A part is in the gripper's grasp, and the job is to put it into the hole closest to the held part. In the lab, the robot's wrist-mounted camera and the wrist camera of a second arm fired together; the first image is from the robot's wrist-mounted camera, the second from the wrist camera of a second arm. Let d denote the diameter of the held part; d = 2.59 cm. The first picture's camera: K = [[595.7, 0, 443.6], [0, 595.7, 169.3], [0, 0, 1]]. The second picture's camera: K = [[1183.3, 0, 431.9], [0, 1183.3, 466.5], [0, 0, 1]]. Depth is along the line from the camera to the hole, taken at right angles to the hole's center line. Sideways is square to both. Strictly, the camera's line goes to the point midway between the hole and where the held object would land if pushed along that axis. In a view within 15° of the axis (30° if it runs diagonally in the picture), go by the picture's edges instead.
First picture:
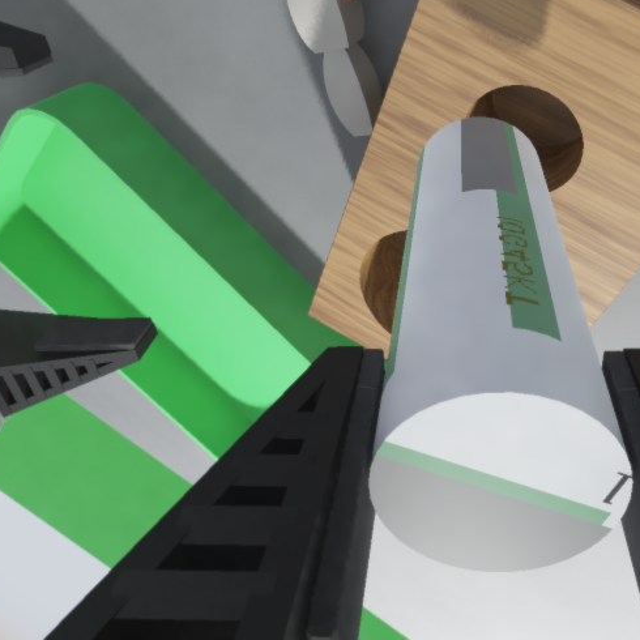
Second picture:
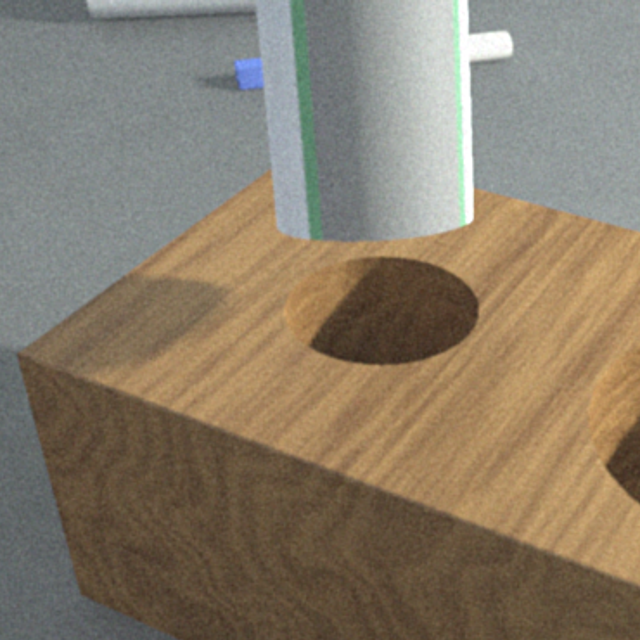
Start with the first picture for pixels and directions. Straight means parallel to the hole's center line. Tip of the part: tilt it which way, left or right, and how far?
14° to the right

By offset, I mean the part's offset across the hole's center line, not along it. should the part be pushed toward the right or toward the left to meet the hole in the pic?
toward the right

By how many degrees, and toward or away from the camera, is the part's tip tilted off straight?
12 degrees, away from the camera.

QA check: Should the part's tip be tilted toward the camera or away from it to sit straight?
The tip should be tilted 12° toward the camera.

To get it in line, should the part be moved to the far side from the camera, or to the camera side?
To the camera side, 2.0 mm.

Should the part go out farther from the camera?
No
